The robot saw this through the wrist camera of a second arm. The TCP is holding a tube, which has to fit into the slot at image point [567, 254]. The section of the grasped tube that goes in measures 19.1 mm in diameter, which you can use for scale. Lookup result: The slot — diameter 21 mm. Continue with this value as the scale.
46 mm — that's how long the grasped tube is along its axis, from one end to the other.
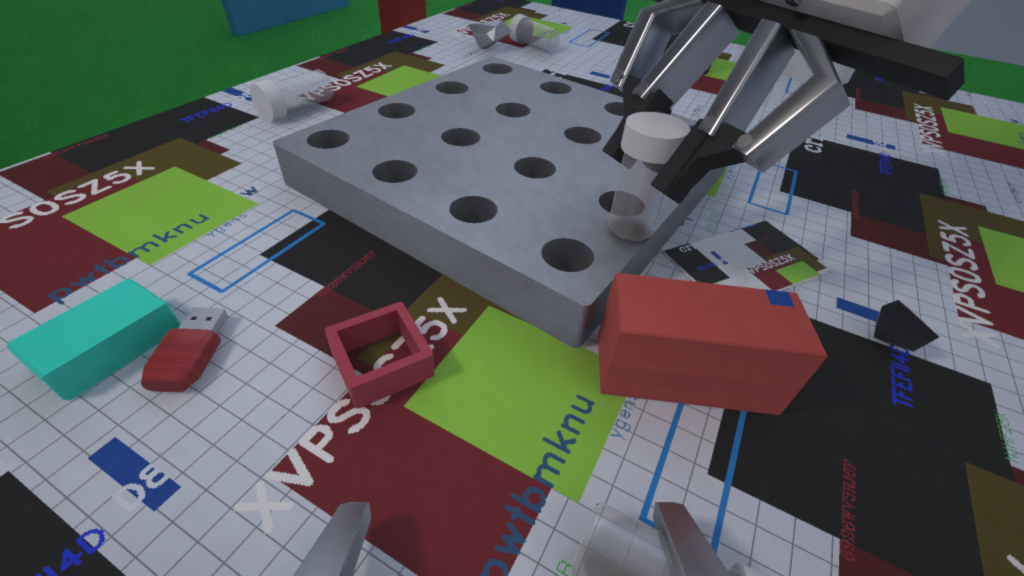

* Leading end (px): (630, 228)
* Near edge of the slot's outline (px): (562, 271)
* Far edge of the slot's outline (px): (572, 239)
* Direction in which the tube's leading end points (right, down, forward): [-0.05, 0.74, 0.67]
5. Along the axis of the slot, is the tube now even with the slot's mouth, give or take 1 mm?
Yes
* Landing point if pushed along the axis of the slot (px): (630, 229)
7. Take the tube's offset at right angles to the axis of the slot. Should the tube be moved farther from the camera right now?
No
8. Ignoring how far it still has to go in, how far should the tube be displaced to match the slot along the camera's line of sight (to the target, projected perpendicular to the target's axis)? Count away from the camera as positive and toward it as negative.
-25.7 mm
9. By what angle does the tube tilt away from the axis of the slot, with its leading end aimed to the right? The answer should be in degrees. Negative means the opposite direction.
1
